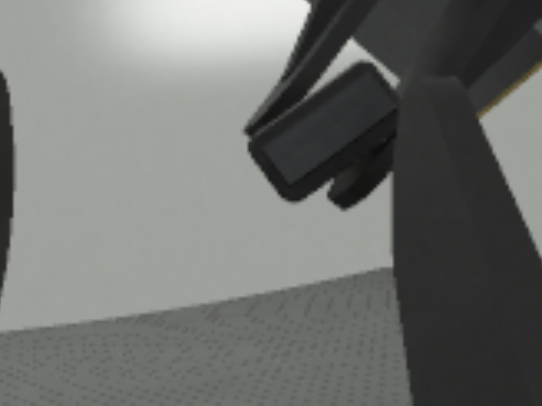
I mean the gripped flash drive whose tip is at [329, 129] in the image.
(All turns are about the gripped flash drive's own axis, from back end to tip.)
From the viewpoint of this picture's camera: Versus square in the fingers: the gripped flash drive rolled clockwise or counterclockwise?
Clockwise

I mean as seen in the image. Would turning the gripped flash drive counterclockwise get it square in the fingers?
Yes

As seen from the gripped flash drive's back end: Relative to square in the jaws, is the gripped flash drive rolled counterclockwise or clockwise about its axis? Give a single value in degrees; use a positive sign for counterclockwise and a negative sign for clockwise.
14.8

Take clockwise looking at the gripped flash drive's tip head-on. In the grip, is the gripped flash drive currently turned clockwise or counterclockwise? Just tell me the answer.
Clockwise
